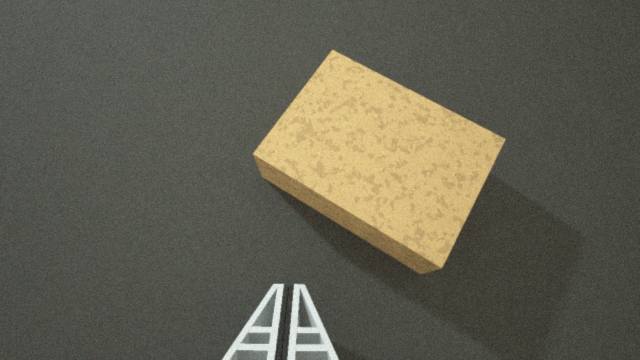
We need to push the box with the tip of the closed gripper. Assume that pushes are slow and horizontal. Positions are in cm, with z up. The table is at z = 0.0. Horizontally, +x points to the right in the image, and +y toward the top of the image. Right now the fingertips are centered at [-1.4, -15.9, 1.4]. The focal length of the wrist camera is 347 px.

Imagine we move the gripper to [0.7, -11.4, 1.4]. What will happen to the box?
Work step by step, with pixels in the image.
The push goes from [289, 296] to [341, 184].
In the image, it goes mostly up.
The center of mass is at [375, 159].
The push's line passes left of the center of mass.
Pushing up, left of the center of mass, turns it clockwise.
Answer: It slides, and turns clockwise by about 5° (seen from above).

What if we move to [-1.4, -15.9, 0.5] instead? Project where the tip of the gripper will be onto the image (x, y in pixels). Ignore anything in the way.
[290, 296]
